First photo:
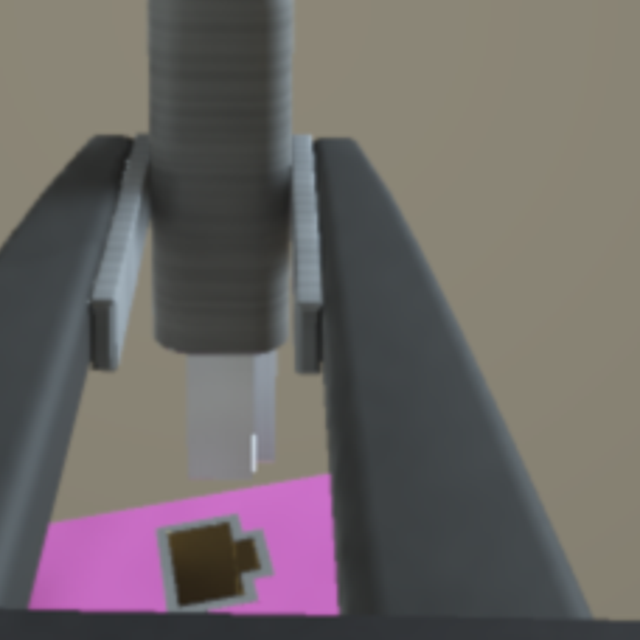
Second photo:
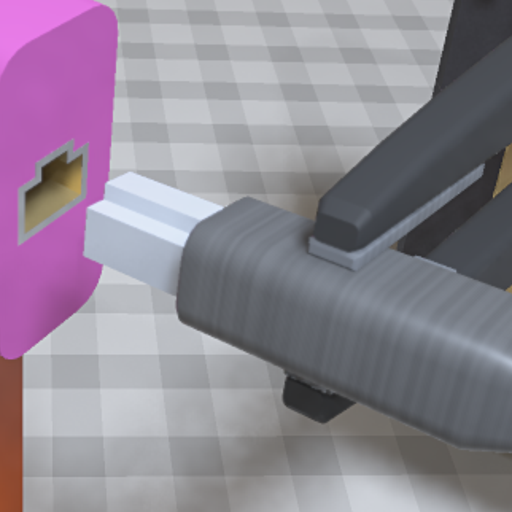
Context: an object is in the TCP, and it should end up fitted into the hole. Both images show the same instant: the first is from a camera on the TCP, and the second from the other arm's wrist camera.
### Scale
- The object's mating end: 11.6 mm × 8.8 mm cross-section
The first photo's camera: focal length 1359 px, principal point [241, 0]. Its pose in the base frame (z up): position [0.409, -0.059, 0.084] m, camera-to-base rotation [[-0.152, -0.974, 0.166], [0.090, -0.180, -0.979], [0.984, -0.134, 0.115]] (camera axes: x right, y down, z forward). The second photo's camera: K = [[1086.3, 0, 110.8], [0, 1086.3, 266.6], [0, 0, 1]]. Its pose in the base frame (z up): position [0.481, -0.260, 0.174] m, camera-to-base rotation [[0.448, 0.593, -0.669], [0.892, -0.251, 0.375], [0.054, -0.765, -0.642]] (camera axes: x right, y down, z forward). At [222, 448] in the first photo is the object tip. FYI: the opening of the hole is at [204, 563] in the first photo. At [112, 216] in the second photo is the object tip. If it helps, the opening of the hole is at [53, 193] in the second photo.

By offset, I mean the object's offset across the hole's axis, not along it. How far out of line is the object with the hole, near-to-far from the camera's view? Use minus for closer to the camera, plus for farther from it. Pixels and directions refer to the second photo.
-4.2 mm
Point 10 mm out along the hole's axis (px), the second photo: [113, 223]
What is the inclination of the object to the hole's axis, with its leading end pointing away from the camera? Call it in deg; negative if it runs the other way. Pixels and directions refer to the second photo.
4
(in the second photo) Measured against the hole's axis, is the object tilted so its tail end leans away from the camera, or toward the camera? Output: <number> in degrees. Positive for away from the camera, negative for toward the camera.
-4
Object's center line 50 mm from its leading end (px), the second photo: [500, 375]
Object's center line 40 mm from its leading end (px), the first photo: [221, 86]
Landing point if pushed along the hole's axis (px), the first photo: [233, 542]
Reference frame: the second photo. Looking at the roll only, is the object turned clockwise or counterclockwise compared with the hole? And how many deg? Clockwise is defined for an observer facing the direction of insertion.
Clockwise, 10°
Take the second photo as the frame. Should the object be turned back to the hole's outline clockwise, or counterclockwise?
counterclockwise
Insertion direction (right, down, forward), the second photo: [-0.79, -0.42, 0.44]
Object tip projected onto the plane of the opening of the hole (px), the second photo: [41, 180]
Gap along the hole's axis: 11.6 mm
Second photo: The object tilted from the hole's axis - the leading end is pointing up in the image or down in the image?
Down
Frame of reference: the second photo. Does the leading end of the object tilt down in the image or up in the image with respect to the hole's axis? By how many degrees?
Down, 4°
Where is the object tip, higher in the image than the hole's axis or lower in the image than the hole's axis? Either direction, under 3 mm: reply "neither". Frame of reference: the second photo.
neither
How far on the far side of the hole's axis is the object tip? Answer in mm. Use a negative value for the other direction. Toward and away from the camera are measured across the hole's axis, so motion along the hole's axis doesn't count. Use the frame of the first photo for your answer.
2.7
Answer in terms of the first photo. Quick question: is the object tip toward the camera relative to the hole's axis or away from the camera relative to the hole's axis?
Away
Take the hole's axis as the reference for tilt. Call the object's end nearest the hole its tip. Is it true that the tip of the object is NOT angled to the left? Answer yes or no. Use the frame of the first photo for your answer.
no
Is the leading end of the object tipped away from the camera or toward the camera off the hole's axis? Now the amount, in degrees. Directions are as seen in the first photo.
Toward, 1°
